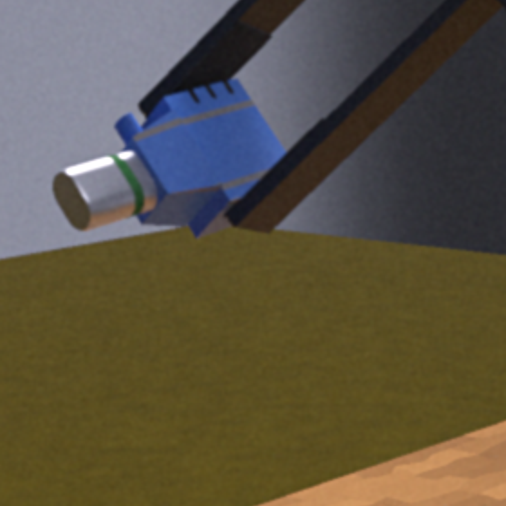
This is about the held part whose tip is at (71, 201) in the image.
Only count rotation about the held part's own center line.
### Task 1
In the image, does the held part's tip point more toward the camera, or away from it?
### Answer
Toward
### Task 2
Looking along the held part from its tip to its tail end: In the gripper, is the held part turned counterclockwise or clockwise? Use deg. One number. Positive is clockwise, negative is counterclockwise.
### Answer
8
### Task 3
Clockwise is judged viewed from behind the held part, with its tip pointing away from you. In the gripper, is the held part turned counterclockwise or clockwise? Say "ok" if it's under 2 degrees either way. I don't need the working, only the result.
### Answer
Counterclockwise
